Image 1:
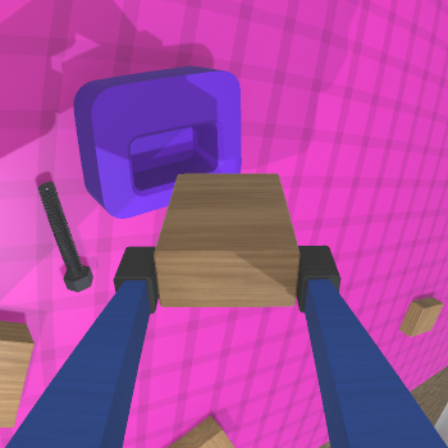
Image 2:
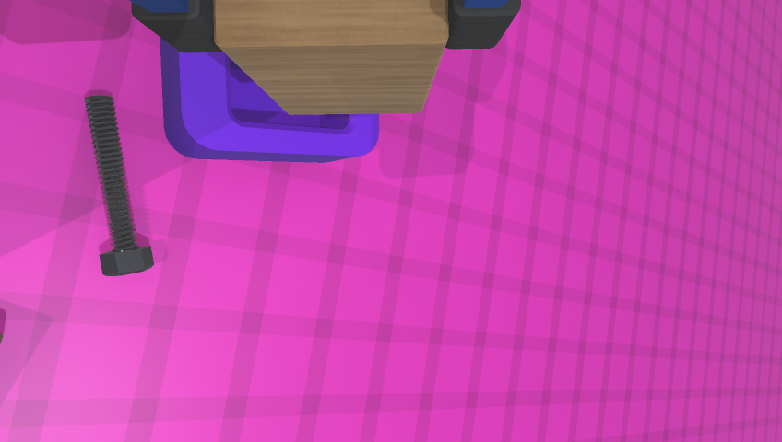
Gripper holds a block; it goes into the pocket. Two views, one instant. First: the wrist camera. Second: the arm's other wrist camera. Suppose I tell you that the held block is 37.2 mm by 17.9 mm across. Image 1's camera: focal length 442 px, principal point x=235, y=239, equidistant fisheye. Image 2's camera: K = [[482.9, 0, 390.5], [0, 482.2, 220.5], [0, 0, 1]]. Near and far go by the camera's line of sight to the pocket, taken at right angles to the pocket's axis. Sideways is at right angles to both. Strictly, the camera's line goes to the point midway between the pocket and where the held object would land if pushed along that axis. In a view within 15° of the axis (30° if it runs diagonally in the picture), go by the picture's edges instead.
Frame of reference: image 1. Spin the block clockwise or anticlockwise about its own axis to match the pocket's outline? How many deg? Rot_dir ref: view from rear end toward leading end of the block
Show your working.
Across its leading end, its midline runs from x=179, y=195 to x=277, y=195
Matched to the pocket, that would run from x=179, y=196 to x=277, y=194
So it's rolled about 1° clockwise
=> 1 deg anticlockwise
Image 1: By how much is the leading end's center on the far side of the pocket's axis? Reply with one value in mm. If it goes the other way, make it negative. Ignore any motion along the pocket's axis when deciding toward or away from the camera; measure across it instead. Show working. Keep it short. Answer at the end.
Image 1: leading end at x=228, y=195, pocket at x=179, y=157
Image 2: leading end at x=354, y=81, pocket at x=296, y=90
Let g be the gap along the axis, d the offset away from image 1's camera, and s the offset downward in image 1
s ≈ 4.2 mm
In image 1 it looks 22.7 mm out along the axis: 0.54 g + 0.84 d - 0.02 s = 22.7
In image 2 it looks 4.8 mm across the axis (down is positive): 0.92 d + 0.39 s = 4.8
Solving: g = 36.8 mm, d = 3.4 mm
=> 3.4
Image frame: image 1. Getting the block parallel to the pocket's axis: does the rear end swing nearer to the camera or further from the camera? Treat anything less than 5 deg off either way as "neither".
Further
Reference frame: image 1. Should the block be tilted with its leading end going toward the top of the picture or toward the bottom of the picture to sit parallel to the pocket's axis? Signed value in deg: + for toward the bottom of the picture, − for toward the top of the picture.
20
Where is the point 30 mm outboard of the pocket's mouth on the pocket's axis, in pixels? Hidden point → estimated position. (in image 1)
x=217, y=176
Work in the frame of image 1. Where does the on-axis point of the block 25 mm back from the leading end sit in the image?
x=227, y=226
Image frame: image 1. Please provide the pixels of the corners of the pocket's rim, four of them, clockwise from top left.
x=131, y=141, x=219, y=122, x=221, y=171, x=137, y=194
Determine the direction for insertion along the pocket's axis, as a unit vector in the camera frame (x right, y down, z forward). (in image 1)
[-0.58, -0.39, 0.71]
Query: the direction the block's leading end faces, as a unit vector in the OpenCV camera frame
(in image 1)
[-0.01, -0.49, 0.87]
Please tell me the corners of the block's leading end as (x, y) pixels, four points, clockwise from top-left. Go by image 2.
x=287, y=51, x=420, y=49, x=421, y=111, x=288, y=113
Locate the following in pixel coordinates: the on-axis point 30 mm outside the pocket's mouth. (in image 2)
x=340, y=67
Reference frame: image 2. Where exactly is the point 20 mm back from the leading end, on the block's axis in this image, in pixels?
x=348, y=58
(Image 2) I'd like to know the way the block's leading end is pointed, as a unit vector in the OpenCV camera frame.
[-0.01, -0.02, 1.00]
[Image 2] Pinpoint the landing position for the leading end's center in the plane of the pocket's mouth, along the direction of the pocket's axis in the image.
x=297, y=106
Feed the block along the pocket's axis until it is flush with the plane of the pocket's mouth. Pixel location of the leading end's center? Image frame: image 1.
x=180, y=168
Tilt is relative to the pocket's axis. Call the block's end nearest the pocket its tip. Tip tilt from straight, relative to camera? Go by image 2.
32° away from the camera.
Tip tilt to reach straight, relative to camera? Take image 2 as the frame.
32° toward the camera.
